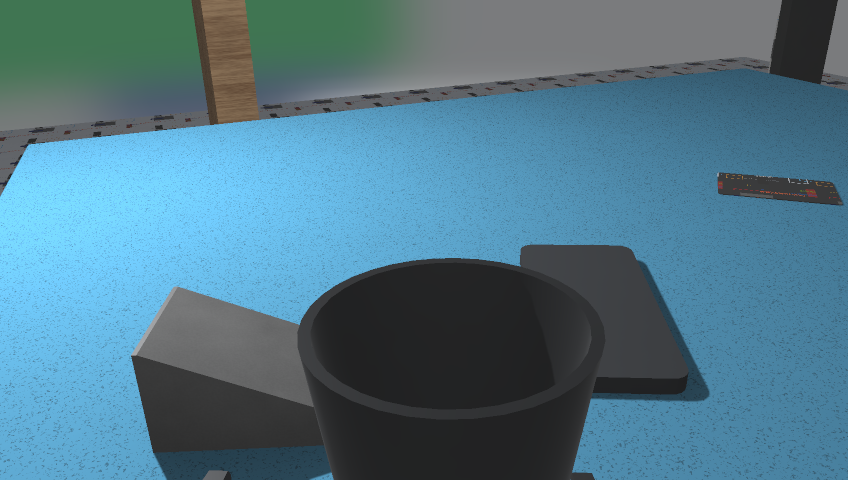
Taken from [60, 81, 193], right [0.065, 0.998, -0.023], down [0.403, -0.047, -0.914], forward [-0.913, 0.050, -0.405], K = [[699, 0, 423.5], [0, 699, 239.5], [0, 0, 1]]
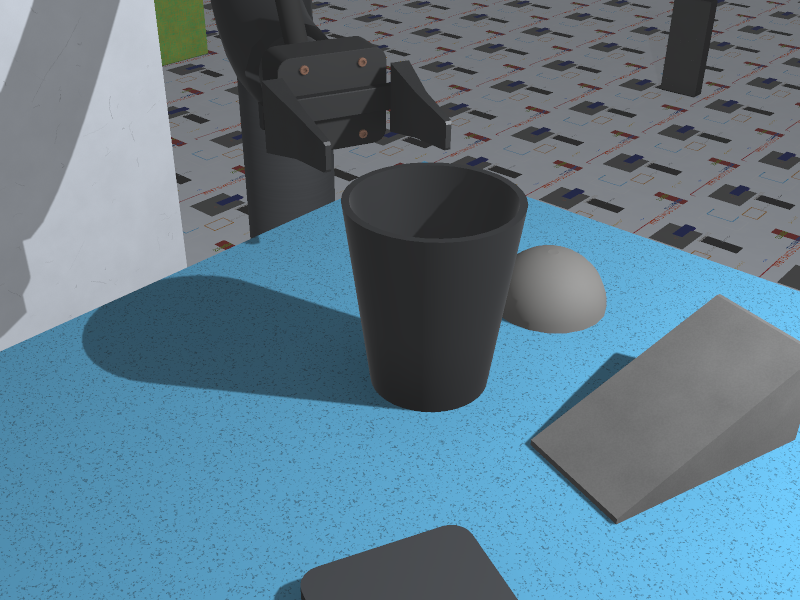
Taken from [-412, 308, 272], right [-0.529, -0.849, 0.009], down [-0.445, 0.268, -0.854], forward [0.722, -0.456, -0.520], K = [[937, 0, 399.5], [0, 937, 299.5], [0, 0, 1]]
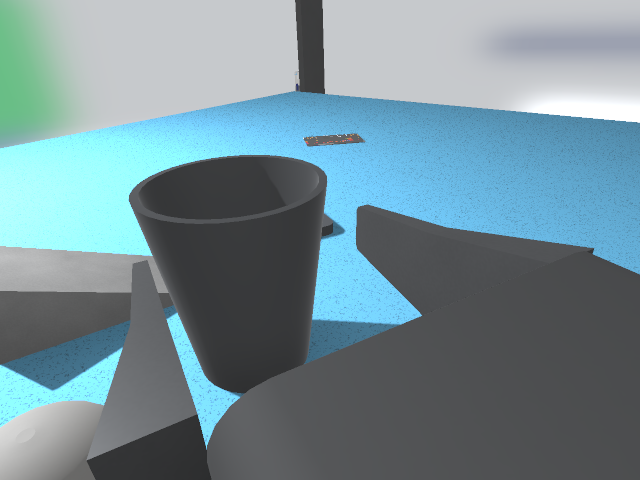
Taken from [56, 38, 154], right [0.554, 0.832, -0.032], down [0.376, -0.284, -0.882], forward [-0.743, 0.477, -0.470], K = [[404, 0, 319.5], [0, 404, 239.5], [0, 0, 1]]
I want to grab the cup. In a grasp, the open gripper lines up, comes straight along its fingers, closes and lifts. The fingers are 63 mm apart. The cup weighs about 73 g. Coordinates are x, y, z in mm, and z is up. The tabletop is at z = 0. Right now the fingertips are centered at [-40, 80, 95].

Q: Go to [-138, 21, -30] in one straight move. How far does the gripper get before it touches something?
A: About 52 mm
